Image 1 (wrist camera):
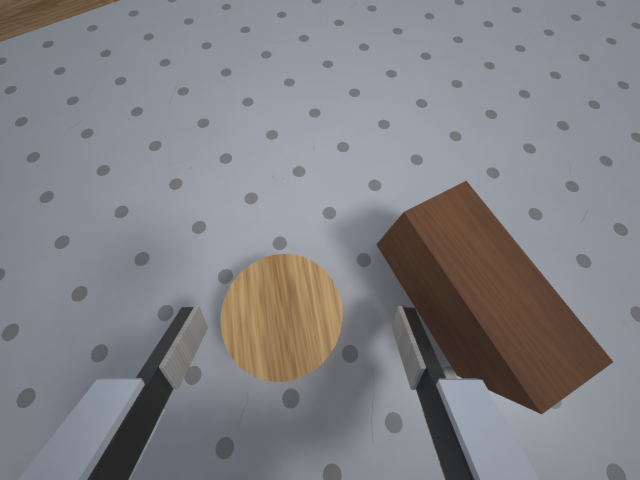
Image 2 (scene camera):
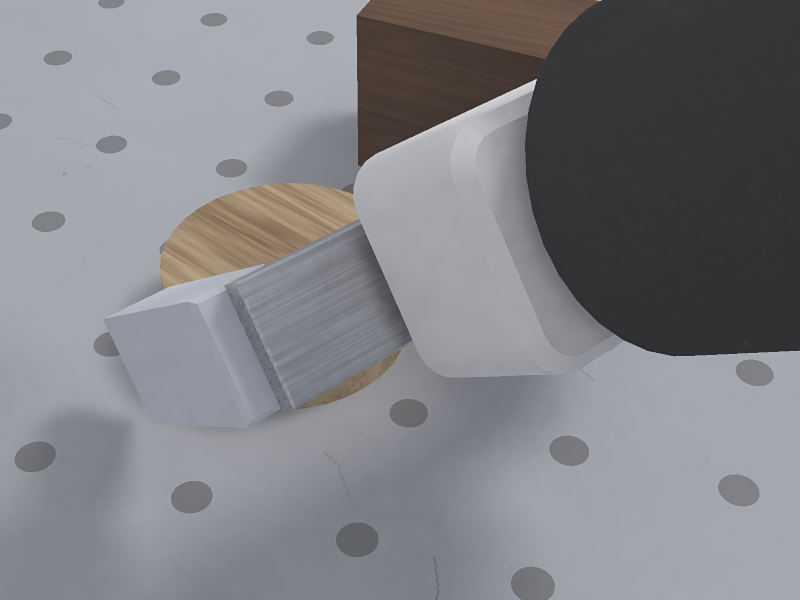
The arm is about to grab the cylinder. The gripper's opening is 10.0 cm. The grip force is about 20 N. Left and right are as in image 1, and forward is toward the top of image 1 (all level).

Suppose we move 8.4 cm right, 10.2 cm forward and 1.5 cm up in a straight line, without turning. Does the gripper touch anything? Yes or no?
Yes
